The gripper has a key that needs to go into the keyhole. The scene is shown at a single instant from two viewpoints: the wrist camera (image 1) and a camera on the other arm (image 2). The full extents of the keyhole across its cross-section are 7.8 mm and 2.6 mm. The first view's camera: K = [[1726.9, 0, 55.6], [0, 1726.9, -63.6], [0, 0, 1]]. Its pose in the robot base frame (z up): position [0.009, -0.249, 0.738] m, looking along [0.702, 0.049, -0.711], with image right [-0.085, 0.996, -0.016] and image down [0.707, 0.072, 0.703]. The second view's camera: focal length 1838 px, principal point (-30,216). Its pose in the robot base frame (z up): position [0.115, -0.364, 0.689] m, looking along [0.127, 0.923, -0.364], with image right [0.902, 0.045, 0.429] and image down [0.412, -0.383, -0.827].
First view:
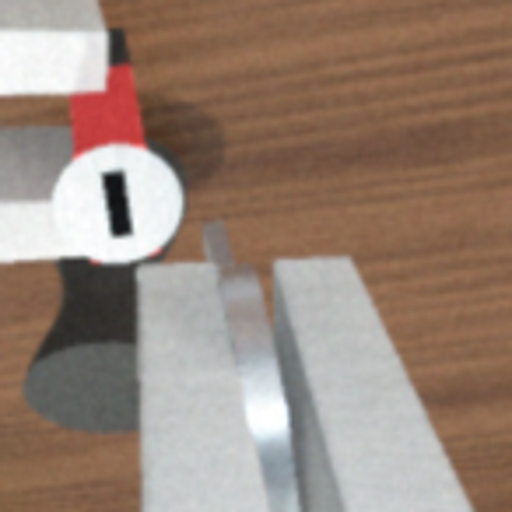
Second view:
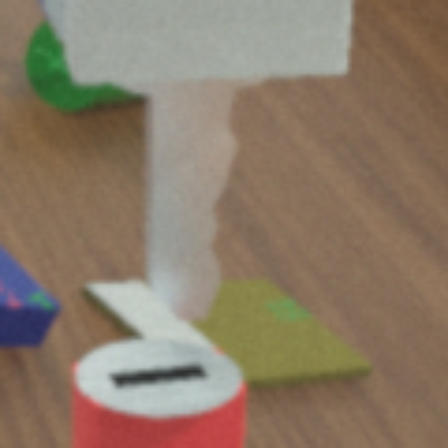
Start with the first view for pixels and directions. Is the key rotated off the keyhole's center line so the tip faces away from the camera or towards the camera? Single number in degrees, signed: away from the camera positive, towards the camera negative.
0
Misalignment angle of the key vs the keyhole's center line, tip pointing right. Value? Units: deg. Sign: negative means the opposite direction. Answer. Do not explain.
0
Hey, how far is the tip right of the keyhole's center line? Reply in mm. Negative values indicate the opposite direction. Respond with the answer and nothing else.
9
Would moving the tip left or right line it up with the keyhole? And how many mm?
Left, 9 mm
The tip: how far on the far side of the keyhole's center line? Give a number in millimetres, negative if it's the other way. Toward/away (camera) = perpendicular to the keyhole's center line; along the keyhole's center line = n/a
6
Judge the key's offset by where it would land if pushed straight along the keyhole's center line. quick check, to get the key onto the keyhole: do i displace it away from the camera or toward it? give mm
toward the camera, 6 mm
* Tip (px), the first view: (214,240)
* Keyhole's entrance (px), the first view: (117,204)
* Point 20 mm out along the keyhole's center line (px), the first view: (130,303)
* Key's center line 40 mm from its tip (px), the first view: (269,471)
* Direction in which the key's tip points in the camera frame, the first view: [-0.03, -0.30, 0.95]
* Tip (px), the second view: (189,314)
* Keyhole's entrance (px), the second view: (158,376)
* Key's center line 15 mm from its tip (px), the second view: (192,150)
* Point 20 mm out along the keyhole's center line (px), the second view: (163,142)
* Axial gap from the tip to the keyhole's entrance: 1 mm
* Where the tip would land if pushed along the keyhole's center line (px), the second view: (189,320)
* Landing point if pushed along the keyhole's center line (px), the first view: (213,237)
